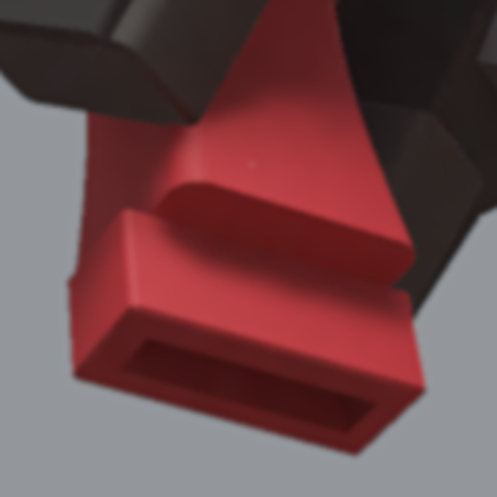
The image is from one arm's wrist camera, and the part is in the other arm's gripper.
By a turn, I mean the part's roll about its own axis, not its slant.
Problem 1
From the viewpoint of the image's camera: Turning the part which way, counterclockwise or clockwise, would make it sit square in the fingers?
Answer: clockwise
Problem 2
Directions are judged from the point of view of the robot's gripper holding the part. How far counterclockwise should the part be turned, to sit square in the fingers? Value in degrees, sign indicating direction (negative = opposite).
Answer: +31
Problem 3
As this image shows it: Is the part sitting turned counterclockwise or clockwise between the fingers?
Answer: counterclockwise
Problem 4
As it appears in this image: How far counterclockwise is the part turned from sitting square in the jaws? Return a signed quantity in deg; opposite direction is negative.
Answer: +31
